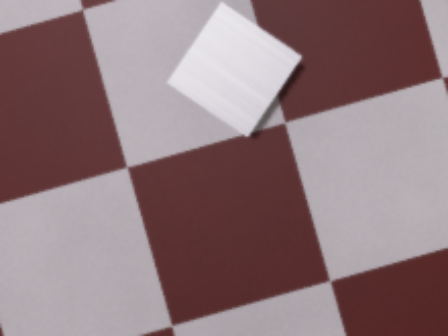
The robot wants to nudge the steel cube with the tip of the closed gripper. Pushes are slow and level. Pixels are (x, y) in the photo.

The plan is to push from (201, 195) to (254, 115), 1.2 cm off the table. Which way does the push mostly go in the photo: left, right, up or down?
up

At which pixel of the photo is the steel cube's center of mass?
(234, 68)

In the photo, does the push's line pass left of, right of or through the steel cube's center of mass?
Right of it

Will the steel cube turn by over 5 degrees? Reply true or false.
true
